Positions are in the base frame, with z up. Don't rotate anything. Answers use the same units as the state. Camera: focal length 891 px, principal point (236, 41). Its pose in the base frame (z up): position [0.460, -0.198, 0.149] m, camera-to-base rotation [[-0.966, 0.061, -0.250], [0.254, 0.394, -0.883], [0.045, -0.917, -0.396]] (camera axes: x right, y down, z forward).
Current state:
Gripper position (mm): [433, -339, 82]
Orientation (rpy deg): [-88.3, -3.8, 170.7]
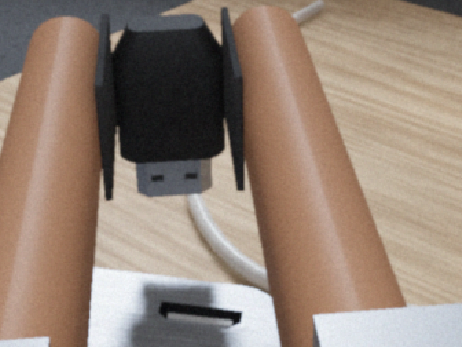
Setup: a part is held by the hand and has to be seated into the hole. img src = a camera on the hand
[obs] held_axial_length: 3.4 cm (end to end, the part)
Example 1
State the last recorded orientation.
[-88.3, -3.8, 170.7]
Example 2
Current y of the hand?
-339
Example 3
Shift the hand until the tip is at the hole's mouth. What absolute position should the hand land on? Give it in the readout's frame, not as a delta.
[433, -318, 70]
